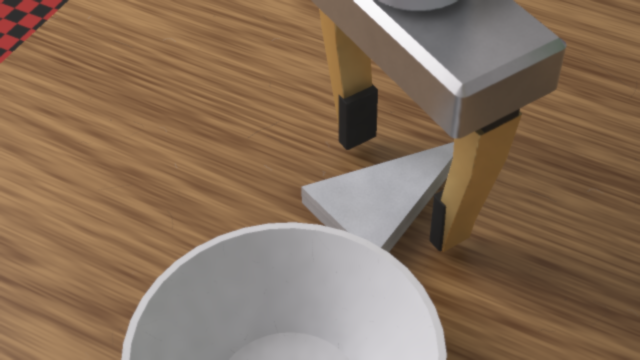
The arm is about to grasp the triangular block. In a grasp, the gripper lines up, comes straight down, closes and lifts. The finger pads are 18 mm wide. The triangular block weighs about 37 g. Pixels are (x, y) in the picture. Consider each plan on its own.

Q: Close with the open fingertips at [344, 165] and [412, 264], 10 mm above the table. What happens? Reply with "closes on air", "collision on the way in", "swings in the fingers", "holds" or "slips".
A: holds

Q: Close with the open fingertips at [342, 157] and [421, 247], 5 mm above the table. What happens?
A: It's held firmly, and lifts cleanly.

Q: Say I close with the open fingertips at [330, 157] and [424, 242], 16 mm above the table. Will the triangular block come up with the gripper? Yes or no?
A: No

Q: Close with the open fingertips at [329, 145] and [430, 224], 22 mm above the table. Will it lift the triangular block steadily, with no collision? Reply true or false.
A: false

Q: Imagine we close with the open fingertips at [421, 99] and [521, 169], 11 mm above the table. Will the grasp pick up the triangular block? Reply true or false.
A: true

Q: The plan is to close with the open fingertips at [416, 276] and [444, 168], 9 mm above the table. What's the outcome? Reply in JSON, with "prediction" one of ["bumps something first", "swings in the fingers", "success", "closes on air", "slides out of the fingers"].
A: {"prediction": "bumps something first"}

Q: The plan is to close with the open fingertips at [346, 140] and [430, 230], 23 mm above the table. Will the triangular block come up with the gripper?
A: No
